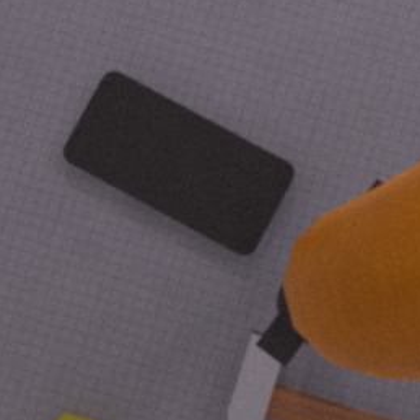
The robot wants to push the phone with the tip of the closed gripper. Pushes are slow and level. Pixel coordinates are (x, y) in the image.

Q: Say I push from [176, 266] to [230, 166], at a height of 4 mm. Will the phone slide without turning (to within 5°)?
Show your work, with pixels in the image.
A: In the image, it goes mostly up.
The center of mass is at [179, 162].
The push's line passes right of the center of mass.
Pushing up, right of the center of mass, turns it counterclockwise.
Answer: No.
